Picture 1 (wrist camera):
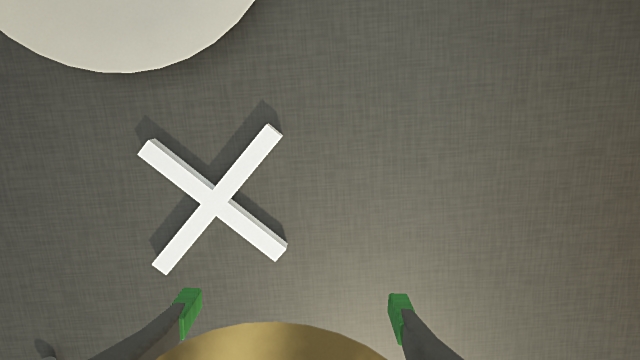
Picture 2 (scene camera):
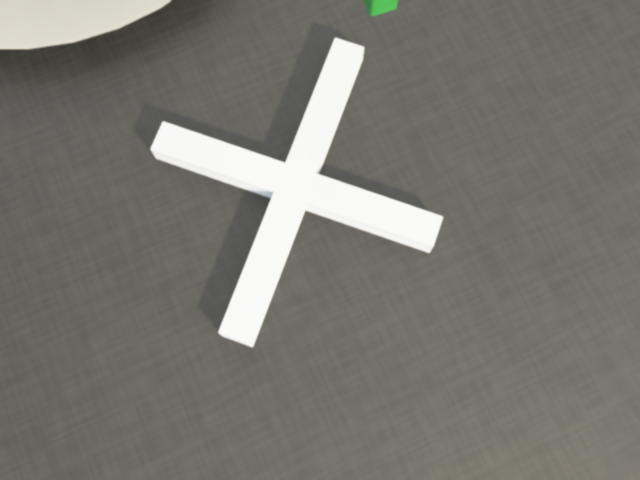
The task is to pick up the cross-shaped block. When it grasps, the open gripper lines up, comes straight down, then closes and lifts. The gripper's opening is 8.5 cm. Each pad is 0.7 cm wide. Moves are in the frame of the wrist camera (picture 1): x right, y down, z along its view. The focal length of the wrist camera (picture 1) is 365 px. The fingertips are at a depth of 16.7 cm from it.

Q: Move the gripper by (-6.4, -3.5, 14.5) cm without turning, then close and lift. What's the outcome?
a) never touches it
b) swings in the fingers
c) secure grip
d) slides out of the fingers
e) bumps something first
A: c
